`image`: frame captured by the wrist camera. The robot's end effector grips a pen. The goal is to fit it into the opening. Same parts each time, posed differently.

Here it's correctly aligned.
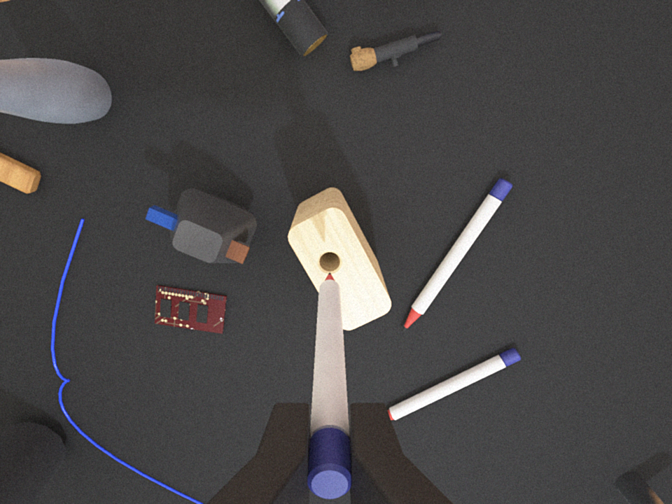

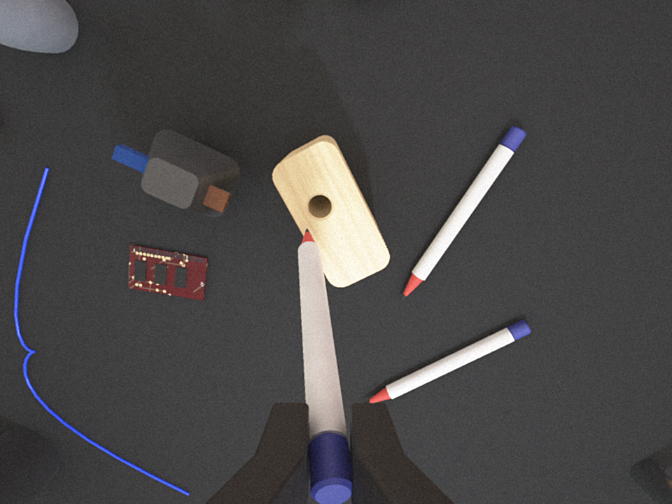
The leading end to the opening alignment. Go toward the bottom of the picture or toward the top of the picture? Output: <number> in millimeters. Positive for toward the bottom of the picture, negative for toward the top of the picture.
-11
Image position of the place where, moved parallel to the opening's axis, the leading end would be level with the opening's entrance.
(307, 228)
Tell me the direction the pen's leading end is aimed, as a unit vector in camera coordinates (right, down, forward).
[-0.09, -0.50, 0.86]

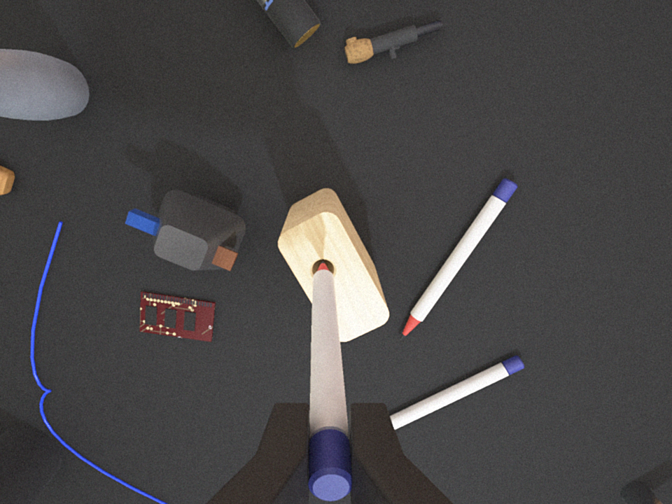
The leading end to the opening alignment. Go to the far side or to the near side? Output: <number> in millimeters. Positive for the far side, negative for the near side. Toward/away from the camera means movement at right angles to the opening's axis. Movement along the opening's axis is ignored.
5
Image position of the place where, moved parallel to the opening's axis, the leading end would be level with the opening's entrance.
(322, 261)
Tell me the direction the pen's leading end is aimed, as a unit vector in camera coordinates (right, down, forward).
[-0.03, -0.36, 0.93]

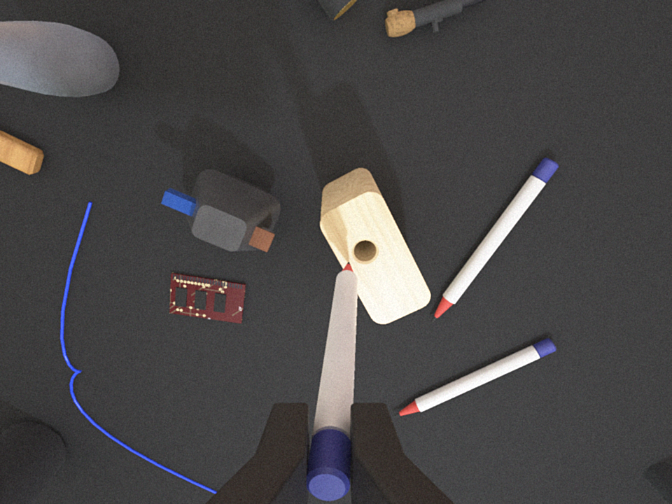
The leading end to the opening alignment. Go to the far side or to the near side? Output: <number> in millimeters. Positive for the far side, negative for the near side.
-5
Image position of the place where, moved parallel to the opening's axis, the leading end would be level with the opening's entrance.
(348, 262)
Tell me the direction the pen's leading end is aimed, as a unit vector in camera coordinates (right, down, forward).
[0.08, -0.36, 0.93]

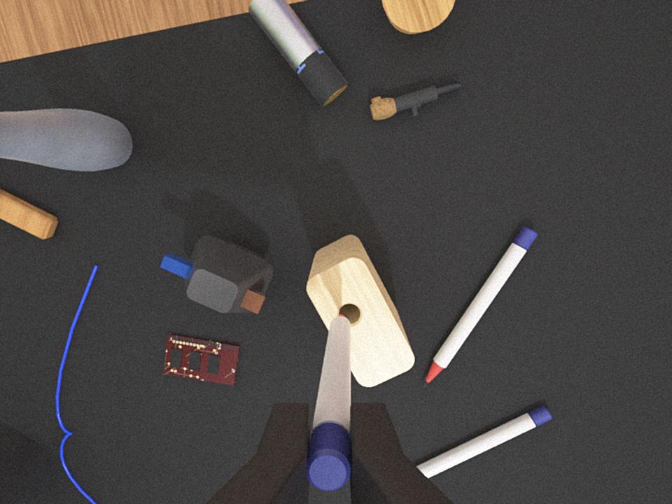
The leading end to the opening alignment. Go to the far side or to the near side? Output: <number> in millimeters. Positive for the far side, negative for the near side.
0
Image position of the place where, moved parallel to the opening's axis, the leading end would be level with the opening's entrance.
(341, 314)
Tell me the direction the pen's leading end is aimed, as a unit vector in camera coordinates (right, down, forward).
[0.05, -0.12, 0.99]
